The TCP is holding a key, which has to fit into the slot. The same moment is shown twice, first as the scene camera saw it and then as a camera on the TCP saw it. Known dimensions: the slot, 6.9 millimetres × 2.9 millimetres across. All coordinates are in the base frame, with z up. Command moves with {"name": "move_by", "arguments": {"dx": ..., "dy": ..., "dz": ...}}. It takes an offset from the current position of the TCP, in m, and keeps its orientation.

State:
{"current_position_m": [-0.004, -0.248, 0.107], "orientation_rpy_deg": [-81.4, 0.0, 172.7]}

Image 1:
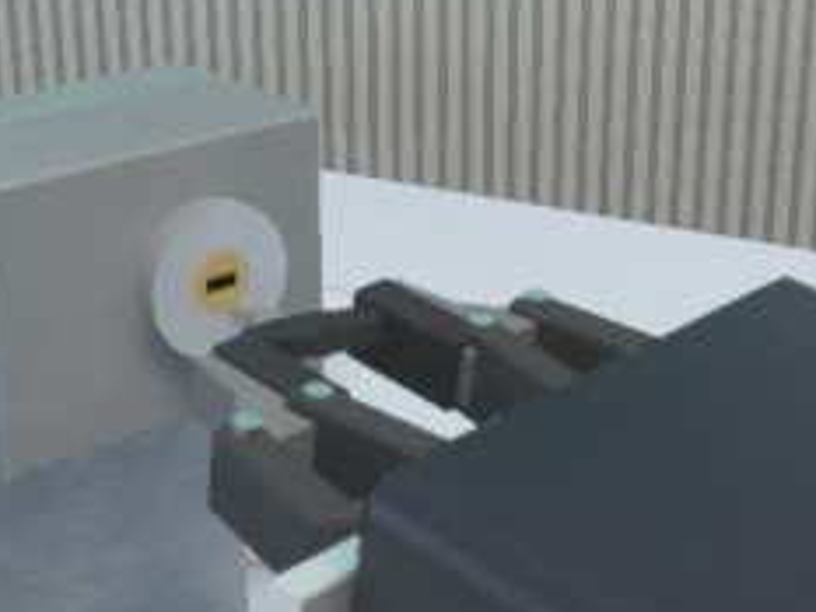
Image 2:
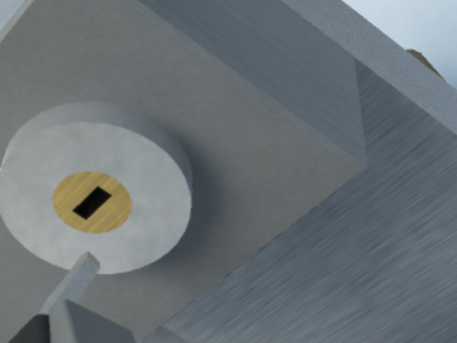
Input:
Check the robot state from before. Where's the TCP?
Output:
[-0.004, -0.248, 0.107]

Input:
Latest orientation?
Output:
[-81.4, 0.0, 172.7]
